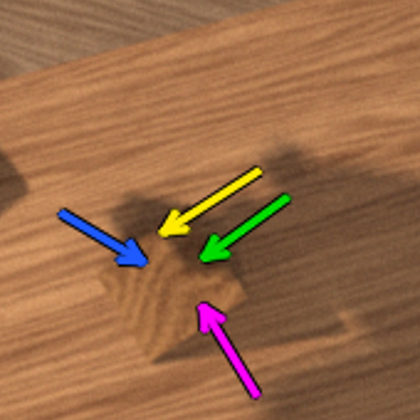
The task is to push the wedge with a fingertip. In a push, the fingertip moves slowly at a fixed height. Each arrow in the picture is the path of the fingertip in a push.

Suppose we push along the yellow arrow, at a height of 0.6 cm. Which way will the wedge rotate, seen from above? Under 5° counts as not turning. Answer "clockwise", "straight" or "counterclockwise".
counterclockwise
